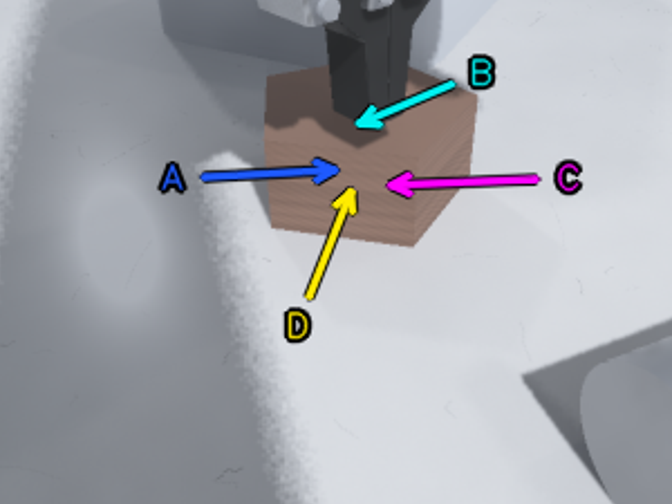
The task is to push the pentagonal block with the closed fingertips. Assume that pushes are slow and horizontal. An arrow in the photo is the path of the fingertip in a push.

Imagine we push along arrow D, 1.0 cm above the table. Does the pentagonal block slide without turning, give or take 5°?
Yes.
